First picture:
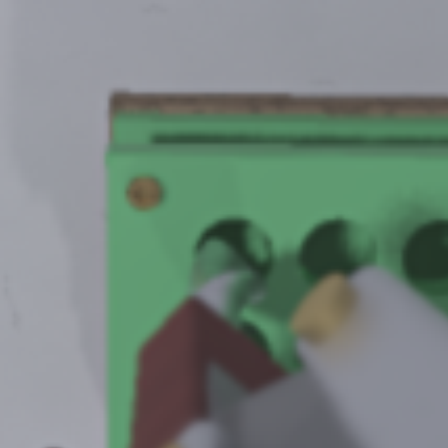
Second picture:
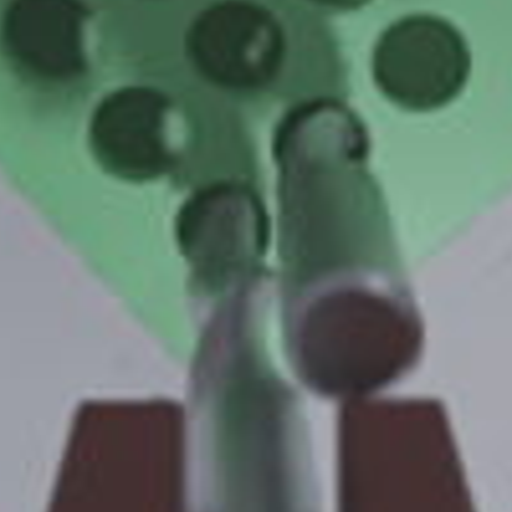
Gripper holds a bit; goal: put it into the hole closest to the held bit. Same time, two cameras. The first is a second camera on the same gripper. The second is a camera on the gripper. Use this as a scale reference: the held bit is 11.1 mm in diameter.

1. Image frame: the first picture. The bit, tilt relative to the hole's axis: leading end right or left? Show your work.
Leading end at (231, 271)
10 mm back along its center line: (226, 291)
If it were straight, that would be at (233, 293)
The difference has a component of 6.6 px left
At about 7.43 px/mm, that's 6.6 / 7.43 = 0.9 mm
Its back end leans asin(0.9 / 10) = 5° that way, so its leading end points right
=> right
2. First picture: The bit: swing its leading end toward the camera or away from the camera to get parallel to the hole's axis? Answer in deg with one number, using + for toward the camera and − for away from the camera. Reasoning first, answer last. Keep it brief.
If it were straight, the bit would be seen about 18° from end-on
It's seen about 16° from end-on
Its back end leans 18 - 16 = 2° toward the camera, so its leading end points away from the camera
=> 2
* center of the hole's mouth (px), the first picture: (234, 256)
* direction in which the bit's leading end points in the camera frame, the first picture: [0.07, -0.22, 0.97]
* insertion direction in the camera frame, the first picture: [-0.02, -0.25, 0.97]
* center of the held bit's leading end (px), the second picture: (233, 234)
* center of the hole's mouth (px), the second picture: (223, 229)
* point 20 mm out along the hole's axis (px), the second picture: (219, 280)
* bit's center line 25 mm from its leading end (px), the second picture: (239, 322)
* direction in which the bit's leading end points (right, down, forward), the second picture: [-0.06, -0.34, 0.94]
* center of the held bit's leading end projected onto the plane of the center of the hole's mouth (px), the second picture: (233, 226)
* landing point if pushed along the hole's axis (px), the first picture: (230, 263)
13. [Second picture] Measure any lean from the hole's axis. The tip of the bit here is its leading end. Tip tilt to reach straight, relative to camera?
5° away from the camera.
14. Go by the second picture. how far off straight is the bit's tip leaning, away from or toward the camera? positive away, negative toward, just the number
-5°
